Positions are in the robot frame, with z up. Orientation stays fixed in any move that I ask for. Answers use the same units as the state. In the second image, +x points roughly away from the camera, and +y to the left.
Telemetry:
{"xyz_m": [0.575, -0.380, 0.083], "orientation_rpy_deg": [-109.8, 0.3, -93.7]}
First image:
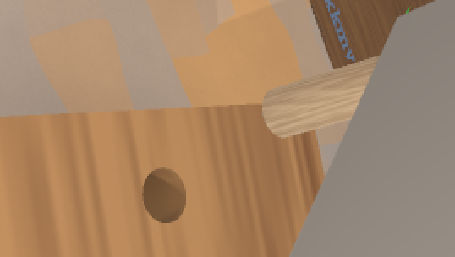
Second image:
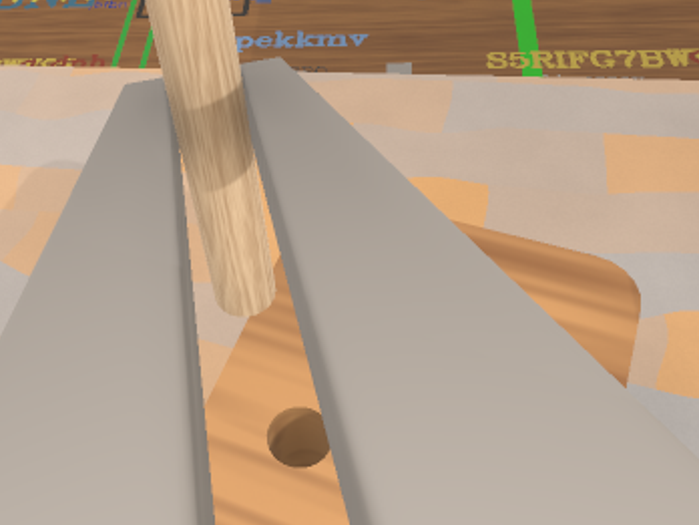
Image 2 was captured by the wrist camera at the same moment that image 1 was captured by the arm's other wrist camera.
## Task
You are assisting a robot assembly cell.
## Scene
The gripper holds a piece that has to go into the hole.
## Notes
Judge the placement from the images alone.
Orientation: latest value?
[-109.8, 0.3, -93.7]
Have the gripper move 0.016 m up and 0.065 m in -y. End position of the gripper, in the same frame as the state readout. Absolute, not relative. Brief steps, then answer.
Now at [0.575, -0.380, 0.083]
Move by [0.000, -0.065, 0.016]
x: 0.575 + 0.000 = 0.575
y: -0.380 - 0.065 = -0.445
z: 0.083 + 0.016 = 0.099
Answer: [0.575, -0.445, 0.099]
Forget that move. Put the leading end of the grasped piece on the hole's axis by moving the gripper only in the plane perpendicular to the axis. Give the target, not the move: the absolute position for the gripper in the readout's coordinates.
[0.562, -0.384, 0.083]
